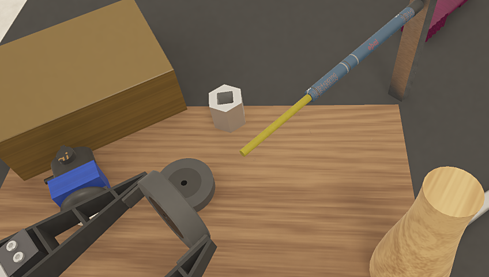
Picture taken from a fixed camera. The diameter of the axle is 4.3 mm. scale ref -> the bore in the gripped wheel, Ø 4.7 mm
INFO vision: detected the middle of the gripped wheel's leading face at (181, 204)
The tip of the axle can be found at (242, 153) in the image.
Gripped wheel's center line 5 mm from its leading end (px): (174, 210)
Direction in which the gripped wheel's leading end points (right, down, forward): [0.72, -0.60, 0.34]
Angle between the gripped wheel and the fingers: 7°
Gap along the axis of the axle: 41 mm
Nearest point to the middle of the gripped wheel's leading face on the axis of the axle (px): (182, 204)
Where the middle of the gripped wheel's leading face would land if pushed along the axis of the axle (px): (242, 153)
